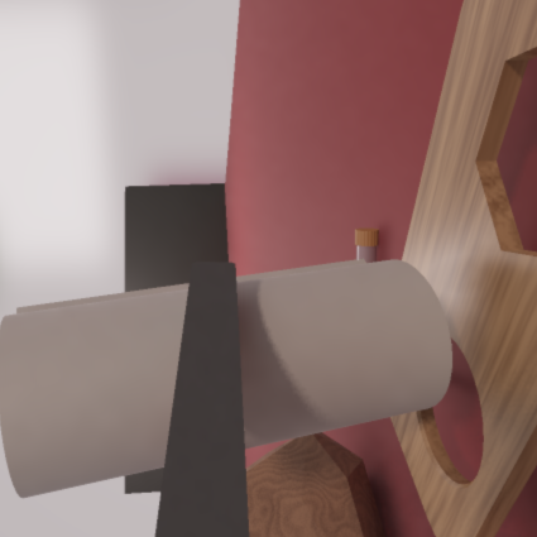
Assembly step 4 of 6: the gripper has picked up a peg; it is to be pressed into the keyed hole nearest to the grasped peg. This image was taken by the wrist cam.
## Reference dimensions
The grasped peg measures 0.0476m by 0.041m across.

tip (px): (403, 333)
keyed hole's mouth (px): (443, 406)
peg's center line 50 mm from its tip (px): (229, 364)
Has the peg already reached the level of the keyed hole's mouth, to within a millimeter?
no
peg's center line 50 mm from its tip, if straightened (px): (223, 341)
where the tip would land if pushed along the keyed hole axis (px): (448, 330)
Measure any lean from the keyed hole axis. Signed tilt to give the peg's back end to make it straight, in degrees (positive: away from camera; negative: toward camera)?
+9°
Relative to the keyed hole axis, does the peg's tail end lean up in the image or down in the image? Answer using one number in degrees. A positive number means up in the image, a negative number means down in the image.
-7
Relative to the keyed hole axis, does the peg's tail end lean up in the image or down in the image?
down
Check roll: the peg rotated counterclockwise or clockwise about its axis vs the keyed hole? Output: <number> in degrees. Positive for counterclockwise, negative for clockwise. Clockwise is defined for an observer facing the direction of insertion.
-2
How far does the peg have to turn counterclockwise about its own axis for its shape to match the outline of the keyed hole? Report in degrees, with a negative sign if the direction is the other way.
2
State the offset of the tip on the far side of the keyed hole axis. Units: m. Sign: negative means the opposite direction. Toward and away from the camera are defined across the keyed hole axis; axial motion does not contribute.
-0.0099
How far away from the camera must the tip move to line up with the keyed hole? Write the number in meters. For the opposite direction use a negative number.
0.0099
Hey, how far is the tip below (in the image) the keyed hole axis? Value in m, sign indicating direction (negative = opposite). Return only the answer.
-0.0206
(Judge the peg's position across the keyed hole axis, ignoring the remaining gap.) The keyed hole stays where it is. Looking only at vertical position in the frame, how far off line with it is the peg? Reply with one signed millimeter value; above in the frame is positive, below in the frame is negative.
+20.6 mm
